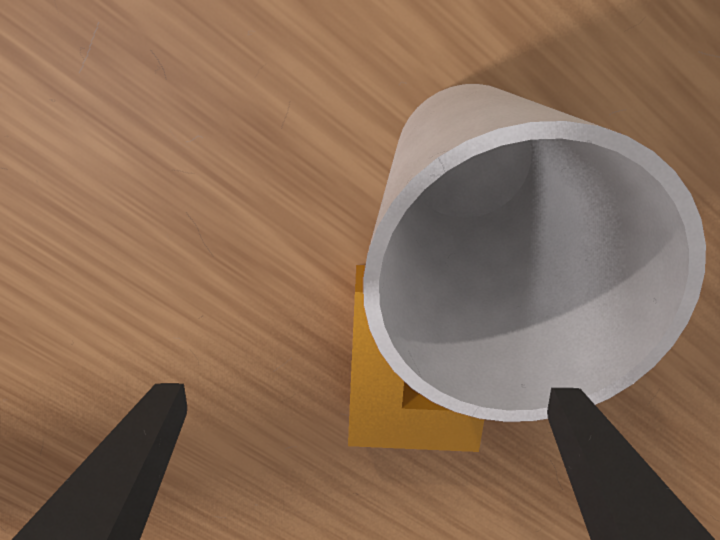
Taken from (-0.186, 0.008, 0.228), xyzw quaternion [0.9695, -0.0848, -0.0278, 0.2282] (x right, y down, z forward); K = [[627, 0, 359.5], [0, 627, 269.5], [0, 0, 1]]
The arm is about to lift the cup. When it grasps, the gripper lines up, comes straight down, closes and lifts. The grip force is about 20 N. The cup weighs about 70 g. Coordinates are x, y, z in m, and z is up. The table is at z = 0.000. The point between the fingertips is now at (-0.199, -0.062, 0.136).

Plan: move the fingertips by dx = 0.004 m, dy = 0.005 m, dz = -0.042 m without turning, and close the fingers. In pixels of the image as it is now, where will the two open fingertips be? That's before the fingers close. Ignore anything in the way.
(242, 265) and (519, 267)

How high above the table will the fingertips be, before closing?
0.094 m

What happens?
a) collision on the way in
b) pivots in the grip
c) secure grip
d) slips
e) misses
c
